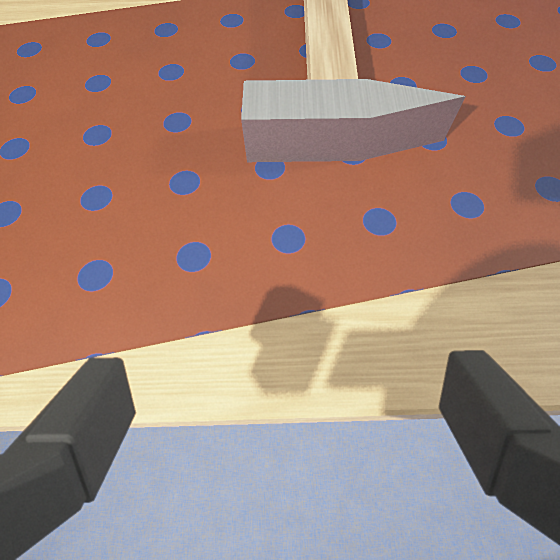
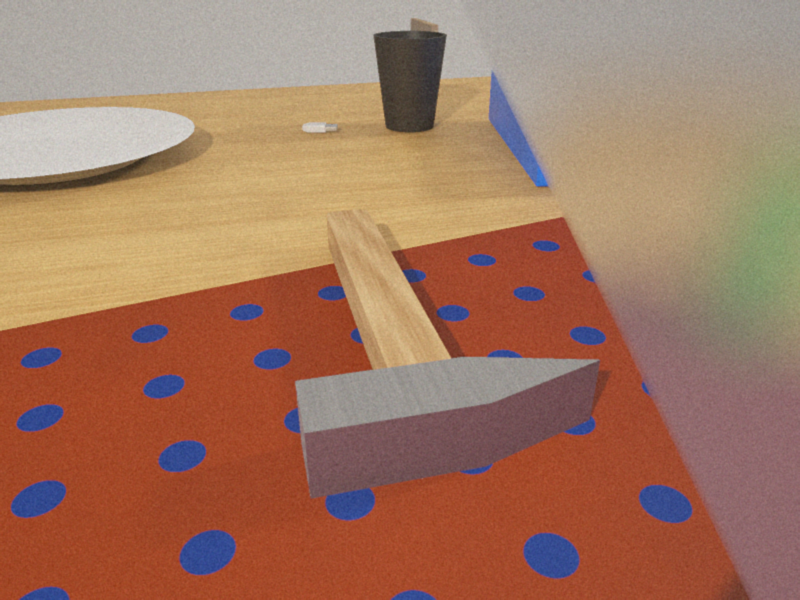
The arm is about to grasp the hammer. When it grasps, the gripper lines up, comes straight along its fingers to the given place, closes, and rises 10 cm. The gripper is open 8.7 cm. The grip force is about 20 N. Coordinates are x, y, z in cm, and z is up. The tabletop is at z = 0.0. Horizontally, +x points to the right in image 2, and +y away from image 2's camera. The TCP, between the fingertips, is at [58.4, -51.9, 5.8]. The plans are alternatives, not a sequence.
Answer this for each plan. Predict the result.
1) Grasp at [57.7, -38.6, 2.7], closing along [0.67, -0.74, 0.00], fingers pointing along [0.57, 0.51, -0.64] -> A finger hits the hammer on the way in.
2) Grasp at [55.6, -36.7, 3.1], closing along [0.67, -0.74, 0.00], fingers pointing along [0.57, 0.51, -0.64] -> It slips out of the fingers as they lift.
